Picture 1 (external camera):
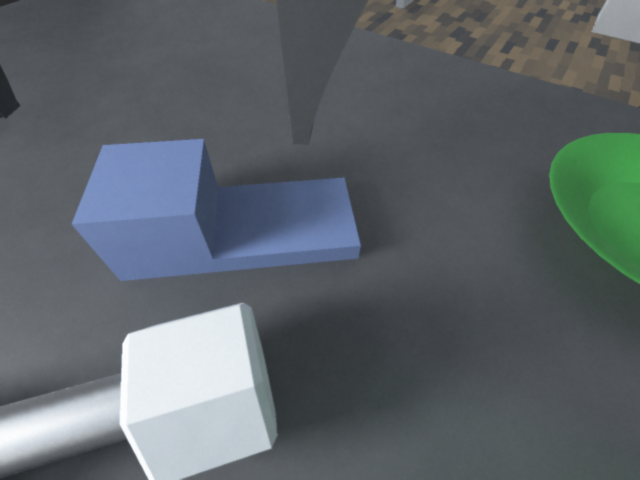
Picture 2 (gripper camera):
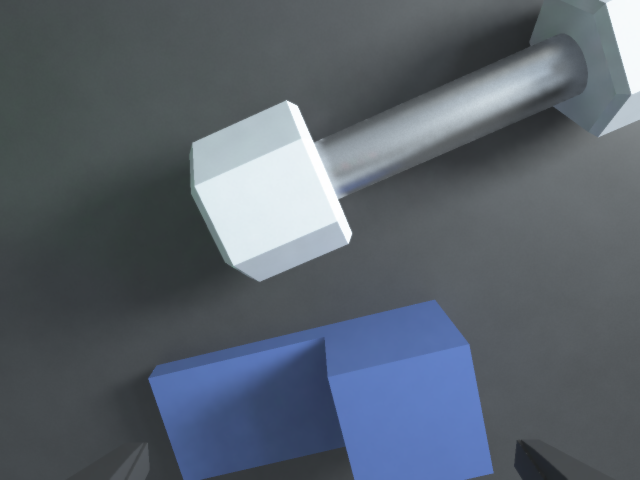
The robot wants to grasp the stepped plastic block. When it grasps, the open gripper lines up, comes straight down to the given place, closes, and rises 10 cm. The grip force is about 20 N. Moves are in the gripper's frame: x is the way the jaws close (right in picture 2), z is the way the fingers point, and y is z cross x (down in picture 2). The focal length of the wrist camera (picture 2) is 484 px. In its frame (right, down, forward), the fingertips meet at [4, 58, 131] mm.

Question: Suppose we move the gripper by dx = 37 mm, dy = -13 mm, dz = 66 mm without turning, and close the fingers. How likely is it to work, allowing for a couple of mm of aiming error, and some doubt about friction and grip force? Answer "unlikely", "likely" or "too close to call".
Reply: unlikely

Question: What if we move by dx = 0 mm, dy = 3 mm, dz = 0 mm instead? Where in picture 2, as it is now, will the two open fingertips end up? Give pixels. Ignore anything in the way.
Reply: [149, 467] and [513, 463]
